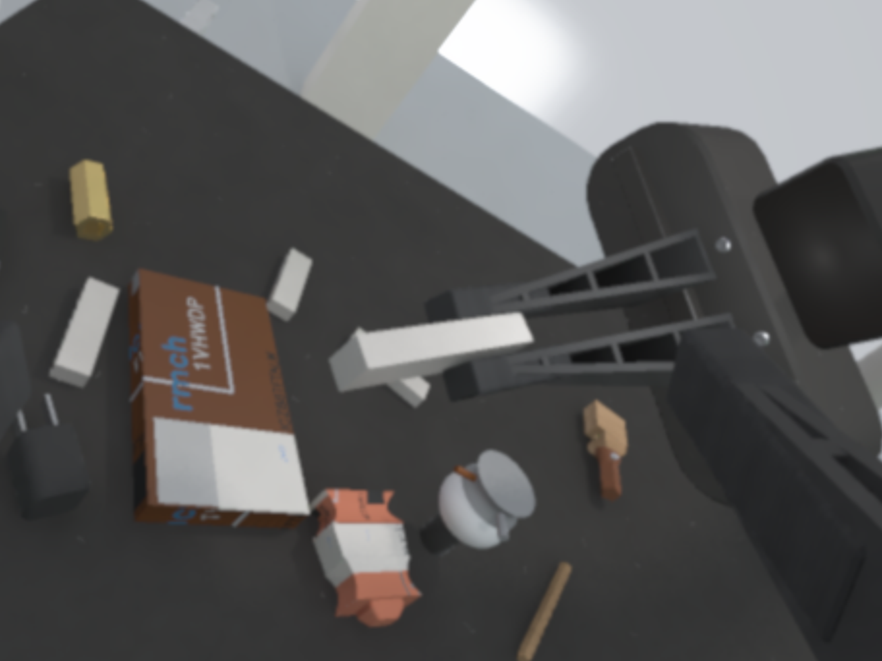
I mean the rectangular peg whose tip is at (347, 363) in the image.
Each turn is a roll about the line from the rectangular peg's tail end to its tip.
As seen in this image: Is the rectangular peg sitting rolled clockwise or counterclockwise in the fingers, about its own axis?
Counterclockwise
